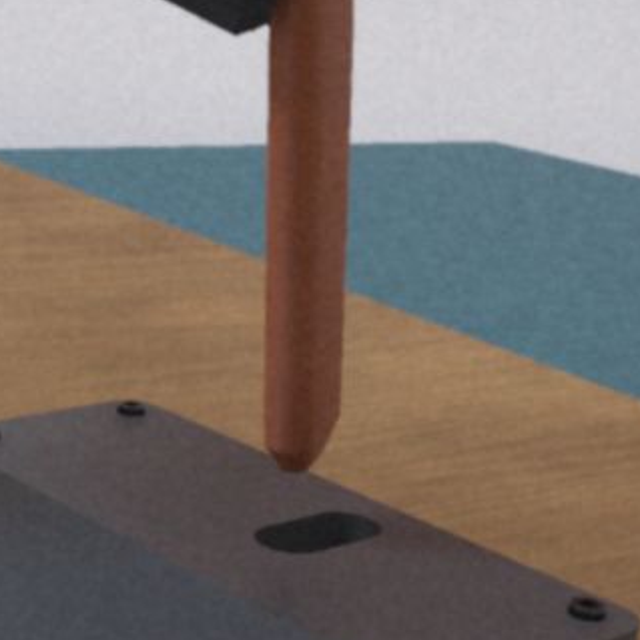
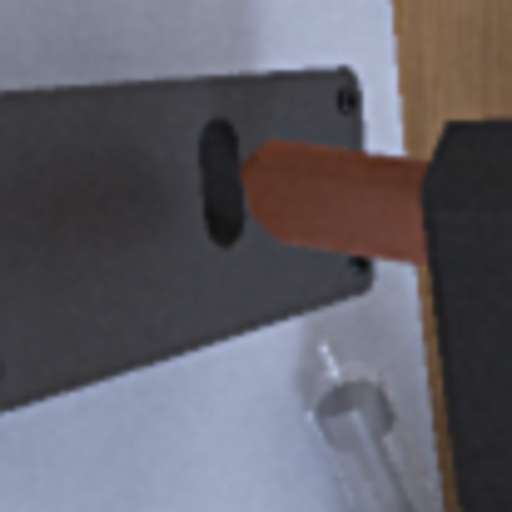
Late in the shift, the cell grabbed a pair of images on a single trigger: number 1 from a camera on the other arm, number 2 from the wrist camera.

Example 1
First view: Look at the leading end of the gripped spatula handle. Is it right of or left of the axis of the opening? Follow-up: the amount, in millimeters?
left, 3 mm

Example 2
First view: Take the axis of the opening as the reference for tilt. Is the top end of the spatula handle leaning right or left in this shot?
Left.

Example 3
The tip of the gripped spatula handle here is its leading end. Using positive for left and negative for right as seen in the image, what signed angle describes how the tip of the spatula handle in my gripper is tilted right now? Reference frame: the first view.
-4°

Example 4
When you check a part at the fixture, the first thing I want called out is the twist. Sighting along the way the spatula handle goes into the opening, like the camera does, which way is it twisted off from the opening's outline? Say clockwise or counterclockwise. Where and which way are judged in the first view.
counterclockwise

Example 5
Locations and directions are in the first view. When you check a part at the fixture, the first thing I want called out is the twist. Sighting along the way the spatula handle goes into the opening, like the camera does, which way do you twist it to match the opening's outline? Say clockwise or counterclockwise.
clockwise

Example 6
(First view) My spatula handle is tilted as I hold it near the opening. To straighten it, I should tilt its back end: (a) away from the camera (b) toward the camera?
a

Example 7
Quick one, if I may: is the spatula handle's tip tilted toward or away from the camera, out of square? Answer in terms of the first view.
Away

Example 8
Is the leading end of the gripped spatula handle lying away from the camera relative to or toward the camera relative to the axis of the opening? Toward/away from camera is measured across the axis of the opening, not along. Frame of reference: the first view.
away
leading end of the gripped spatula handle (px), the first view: (302, 457)
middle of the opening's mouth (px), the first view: (318, 532)
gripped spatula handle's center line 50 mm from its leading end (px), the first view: (312, 36)
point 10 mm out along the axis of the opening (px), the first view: (327, 454)
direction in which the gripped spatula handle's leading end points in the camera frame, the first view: [0.01, 0.89, 0.45]
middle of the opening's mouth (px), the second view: (222, 182)
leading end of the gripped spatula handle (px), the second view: (253, 187)
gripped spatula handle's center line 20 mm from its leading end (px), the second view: (381, 207)
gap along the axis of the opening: 8 mm
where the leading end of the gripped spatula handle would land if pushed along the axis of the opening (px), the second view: (205, 188)
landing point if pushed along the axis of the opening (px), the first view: (294, 522)

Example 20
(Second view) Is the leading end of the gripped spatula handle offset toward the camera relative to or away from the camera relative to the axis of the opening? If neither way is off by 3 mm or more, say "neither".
toward
